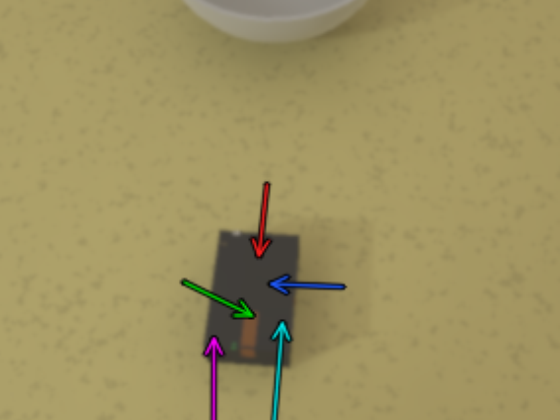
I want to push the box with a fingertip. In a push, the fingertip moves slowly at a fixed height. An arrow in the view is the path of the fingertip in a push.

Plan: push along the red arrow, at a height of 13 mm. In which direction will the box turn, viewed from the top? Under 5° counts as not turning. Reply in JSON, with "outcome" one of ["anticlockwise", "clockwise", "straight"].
{"outcome": "straight"}
